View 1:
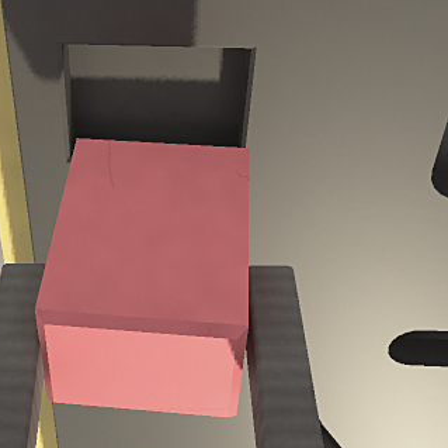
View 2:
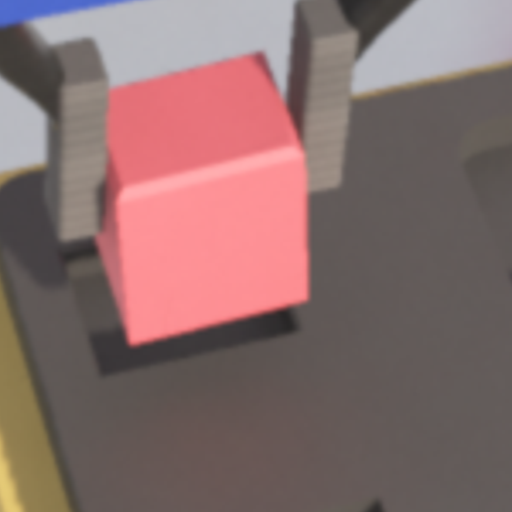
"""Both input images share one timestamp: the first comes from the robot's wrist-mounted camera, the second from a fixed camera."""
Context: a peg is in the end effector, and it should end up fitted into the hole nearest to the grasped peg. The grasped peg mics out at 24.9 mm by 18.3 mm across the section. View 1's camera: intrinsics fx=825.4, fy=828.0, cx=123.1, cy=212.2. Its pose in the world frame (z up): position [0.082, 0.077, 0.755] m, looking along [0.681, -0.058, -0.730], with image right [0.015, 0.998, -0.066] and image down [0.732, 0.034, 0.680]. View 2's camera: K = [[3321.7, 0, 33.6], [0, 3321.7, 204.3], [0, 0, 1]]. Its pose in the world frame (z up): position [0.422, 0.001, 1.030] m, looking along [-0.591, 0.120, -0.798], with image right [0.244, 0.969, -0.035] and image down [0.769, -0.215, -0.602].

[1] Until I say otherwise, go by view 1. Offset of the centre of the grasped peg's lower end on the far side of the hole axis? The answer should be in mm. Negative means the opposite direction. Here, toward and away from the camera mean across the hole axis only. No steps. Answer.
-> 6.1
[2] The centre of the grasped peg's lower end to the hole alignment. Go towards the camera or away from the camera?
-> towards
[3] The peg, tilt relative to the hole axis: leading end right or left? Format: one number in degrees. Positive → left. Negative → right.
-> -3
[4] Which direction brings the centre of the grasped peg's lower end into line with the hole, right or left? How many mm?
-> left, 1.7 mm
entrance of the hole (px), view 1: [154, 108]
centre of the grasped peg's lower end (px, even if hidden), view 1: [161, 185]
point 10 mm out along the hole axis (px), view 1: [152, 148]
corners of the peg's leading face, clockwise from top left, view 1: [86, 140], [239, 149], [231, 227], [91, 218]
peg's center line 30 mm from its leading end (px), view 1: [143, 341]
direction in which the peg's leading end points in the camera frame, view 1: [0.11, -0.68, 0.72]
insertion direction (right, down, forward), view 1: [0.07, -0.68, 0.73]
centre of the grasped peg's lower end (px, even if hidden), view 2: [201, 274]
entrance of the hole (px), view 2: [178, 289]
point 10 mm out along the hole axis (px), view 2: [178, 247]
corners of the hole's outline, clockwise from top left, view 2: [61, 251], [253, 208], [297, 328], [100, 373]
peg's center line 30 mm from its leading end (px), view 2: [192, 142]
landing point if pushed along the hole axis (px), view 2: [200, 321]
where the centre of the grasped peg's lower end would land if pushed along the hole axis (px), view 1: [163, 139]
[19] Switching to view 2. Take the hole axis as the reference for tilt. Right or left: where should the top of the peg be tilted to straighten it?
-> right
